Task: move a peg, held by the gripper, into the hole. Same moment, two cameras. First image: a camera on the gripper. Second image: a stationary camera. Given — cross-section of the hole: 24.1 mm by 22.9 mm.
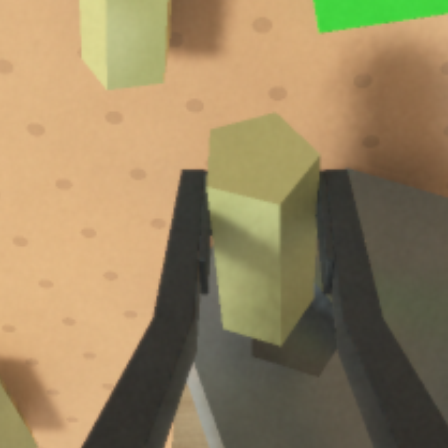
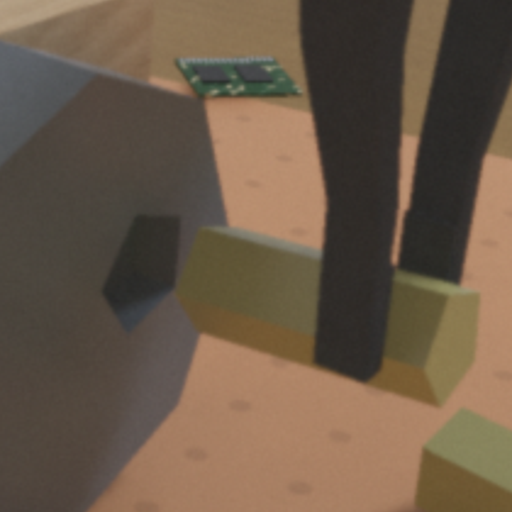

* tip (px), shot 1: (263, 299)
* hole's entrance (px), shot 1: (297, 324)
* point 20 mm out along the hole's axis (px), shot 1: (300, 271)
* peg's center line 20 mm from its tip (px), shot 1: (261, 248)
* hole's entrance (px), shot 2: (144, 269)
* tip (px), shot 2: (208, 274)
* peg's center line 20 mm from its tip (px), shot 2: (303, 301)
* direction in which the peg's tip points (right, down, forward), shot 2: [-0.80, -0.21, 0.56]
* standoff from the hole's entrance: 8.9 mm
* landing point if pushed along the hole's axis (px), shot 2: (169, 258)
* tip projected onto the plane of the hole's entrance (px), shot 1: (263, 322)
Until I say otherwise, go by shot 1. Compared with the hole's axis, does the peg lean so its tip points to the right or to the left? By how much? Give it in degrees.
2° right
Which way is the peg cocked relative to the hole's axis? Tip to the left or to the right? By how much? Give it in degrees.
2° right
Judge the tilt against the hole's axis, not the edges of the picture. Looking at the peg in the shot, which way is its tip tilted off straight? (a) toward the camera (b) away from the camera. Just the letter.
b
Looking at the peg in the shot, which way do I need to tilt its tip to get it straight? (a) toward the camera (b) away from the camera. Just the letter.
a
